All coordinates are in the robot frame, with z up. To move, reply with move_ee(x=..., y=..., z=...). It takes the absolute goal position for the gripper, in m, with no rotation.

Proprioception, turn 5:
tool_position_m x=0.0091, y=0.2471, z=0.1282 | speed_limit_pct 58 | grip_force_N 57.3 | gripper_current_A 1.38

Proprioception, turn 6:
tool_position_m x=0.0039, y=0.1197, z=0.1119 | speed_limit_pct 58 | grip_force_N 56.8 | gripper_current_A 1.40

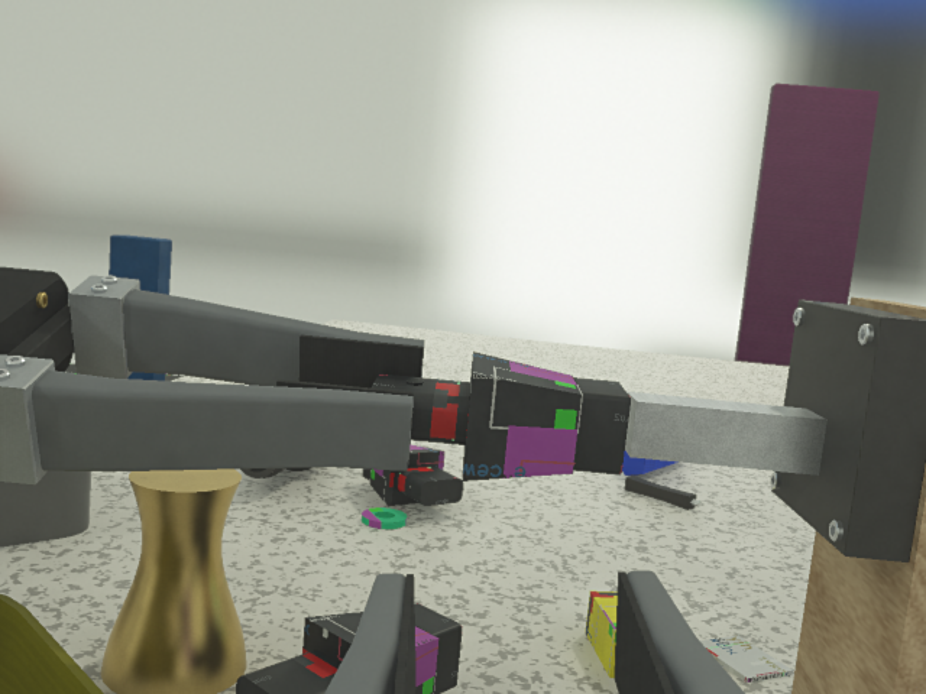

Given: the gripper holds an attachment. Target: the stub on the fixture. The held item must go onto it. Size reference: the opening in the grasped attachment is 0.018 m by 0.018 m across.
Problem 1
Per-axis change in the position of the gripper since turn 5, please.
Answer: x=-0.0052, y=-0.1274, z=-0.0163
